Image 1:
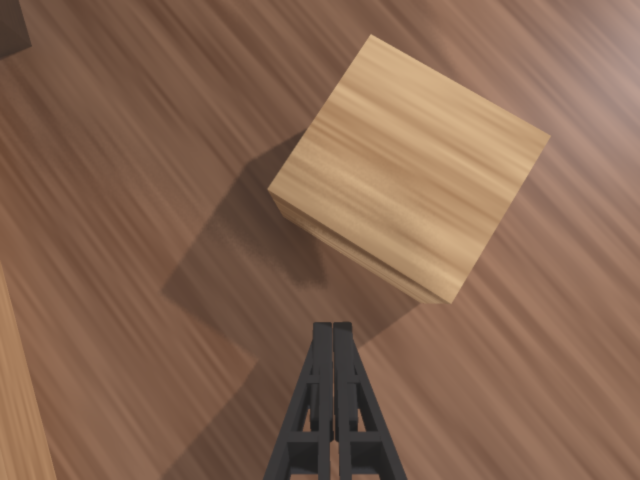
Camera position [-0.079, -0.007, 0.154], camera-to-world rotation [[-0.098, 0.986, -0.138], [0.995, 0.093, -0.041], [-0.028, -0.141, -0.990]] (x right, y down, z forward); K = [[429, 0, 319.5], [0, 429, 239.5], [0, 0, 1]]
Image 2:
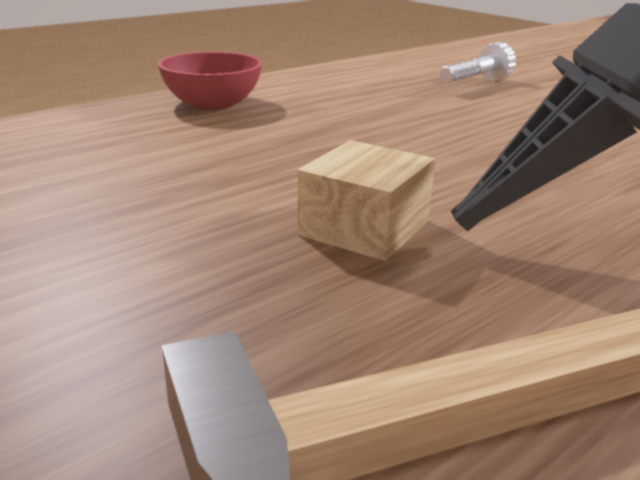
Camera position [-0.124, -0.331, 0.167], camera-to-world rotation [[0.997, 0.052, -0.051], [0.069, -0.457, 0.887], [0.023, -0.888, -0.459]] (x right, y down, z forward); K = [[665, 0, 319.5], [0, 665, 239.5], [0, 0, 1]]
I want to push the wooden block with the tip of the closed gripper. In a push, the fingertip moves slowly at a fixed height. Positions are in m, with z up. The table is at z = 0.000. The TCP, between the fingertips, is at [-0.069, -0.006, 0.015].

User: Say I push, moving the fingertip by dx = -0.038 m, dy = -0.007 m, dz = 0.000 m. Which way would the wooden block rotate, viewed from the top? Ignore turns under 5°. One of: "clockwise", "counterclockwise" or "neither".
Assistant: clockwise

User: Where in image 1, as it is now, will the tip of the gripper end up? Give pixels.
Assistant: [323, 212]

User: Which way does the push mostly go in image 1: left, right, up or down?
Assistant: up
